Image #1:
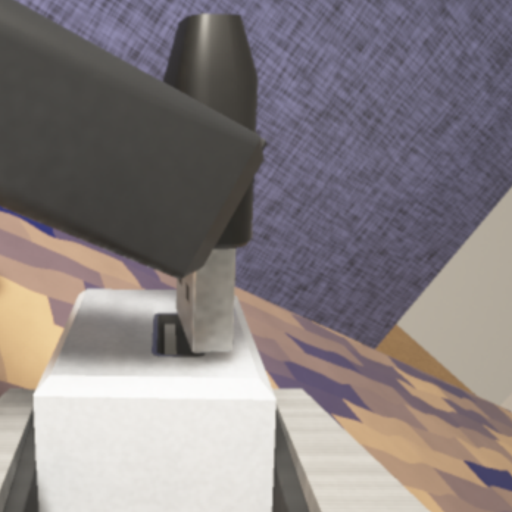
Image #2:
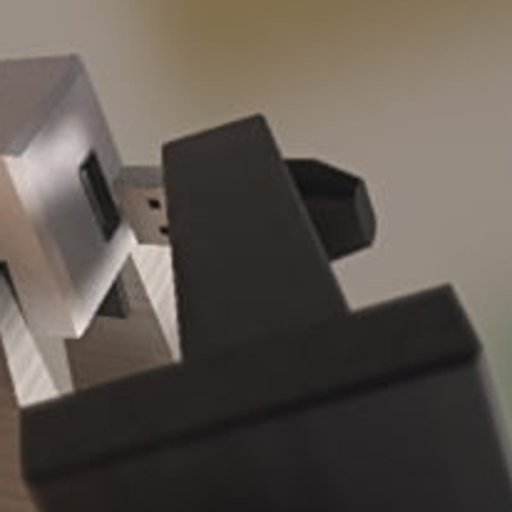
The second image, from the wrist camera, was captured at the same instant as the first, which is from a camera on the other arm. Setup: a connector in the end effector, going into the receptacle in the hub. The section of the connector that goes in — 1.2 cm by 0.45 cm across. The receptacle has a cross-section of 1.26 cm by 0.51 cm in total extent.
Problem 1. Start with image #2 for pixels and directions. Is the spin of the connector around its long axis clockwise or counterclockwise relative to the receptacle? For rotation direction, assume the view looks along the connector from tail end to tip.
counterclockwise
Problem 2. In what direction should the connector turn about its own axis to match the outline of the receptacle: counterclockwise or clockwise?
clockwise
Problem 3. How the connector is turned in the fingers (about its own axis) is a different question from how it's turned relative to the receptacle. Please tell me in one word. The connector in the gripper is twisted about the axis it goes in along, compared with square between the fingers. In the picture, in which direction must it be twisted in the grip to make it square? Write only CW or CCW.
CW
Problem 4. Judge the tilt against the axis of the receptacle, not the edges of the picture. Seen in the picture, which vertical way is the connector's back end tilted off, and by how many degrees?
Down, 2°
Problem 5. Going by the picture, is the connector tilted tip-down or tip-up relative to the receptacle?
tip-up
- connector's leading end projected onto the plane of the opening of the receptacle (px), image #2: (116, 205)
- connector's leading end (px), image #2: (129, 205)
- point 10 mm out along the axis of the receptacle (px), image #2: (162, 194)
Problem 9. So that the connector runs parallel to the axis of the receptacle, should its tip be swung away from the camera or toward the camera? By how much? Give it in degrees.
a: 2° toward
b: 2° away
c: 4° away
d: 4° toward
b
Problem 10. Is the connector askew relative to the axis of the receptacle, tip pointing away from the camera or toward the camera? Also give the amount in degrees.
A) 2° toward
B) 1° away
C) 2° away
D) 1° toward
A
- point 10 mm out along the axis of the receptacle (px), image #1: (177, 256)
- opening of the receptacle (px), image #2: (100, 195)
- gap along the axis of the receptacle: 0.22 cm
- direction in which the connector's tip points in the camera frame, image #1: [0.01, 0.98, 0.22]
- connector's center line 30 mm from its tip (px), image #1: (207, 68)
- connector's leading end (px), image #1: (202, 329)
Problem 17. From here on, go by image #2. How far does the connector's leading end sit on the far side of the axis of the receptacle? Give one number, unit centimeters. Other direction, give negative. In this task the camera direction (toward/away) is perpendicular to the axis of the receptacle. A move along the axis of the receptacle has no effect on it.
0.46
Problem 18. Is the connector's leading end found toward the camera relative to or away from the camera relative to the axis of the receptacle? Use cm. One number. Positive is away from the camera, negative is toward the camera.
0.46
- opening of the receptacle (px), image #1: (177, 332)
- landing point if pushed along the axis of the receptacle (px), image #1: (201, 346)
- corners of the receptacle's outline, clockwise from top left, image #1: (157, 314), (194, 314), (200, 355), (156, 354)
